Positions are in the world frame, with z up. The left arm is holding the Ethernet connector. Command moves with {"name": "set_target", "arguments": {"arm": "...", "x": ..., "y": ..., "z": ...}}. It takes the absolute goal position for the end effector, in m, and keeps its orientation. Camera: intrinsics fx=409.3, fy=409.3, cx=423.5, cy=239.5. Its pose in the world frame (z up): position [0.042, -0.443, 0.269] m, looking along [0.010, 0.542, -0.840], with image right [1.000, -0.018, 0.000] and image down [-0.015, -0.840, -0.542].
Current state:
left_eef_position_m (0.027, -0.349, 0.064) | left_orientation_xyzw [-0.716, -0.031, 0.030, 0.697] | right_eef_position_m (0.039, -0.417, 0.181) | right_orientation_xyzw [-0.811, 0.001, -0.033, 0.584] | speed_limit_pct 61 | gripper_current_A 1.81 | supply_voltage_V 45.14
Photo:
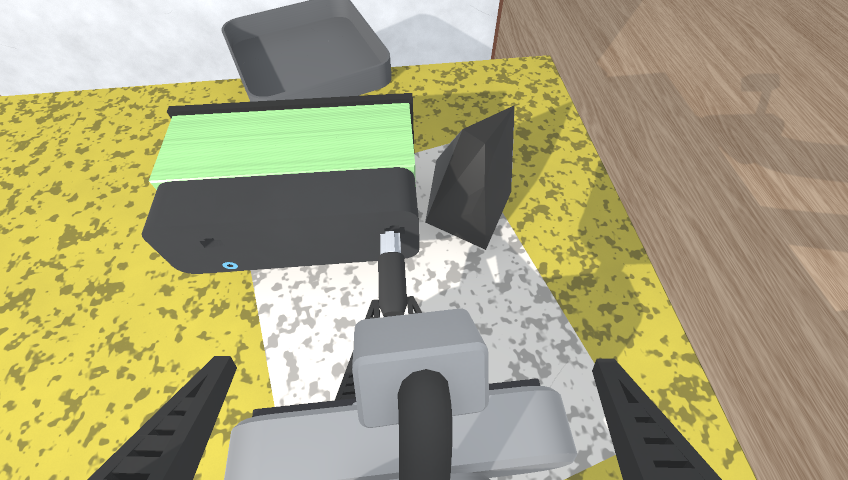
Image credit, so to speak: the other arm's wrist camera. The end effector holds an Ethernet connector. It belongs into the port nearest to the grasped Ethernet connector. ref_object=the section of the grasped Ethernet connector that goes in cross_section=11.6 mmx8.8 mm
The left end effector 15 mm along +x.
{"name": "set_target", "arguments": {"arm": "left", "x": 0.042, "y": -0.349, "z": 0.064}}

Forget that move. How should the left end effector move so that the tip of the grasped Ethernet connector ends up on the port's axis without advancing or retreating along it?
{"name": "set_target", "arguments": {"arm": "left", "x": 0.030, "y": -0.349, "z": 0.064}}
